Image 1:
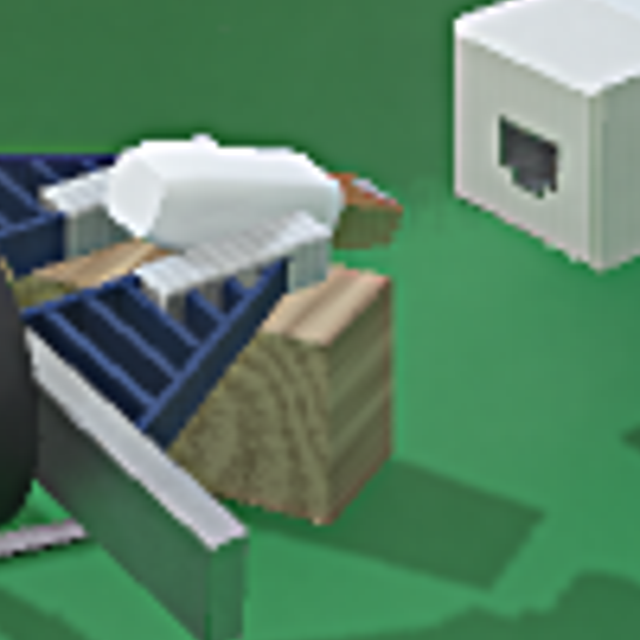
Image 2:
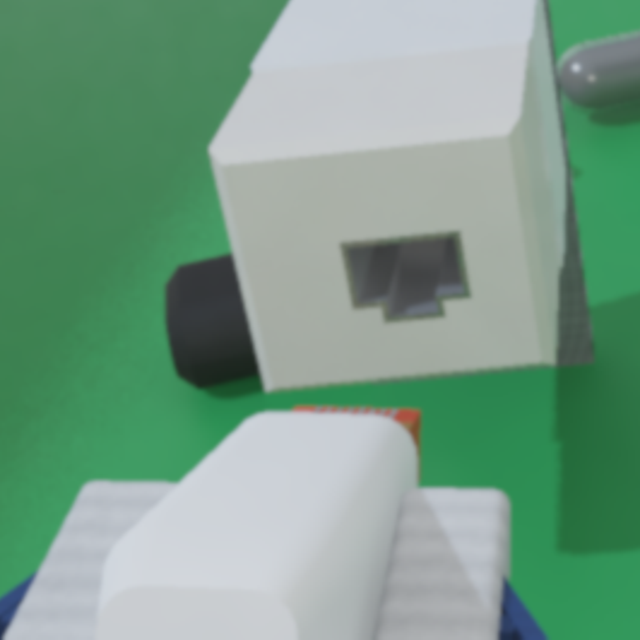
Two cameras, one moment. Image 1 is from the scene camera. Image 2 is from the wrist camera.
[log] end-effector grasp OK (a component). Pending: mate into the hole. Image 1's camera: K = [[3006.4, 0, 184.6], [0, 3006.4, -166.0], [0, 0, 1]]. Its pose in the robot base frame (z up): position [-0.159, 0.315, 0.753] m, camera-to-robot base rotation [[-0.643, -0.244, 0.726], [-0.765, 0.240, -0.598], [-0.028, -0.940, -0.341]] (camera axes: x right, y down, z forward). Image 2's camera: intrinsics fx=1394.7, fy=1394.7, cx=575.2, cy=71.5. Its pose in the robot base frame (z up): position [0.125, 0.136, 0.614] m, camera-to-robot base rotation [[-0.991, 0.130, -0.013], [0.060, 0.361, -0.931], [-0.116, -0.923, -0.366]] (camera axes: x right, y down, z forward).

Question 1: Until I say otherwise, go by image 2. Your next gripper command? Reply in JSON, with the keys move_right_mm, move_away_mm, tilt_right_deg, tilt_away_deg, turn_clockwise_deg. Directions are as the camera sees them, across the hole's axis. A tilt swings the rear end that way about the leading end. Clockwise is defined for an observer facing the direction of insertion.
{"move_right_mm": 0.6, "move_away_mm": -0.4, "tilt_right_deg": 7, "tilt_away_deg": 20, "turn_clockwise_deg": -8}
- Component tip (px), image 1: (375, 211)
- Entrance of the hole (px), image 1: (529, 154)
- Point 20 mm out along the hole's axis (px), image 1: (434, 190)
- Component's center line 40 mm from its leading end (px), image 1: (182, 197)
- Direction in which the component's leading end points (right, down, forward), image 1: [0.75, 0.13, 0.65]
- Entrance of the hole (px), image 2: (405, 270)
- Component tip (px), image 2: (358, 442)
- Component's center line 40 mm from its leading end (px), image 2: (240, 610)
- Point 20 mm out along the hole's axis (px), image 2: (382, 369)
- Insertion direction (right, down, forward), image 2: [0.01, -0.37, 0.93]
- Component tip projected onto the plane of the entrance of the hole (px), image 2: (399, 272)
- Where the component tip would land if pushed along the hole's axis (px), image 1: (526, 154)
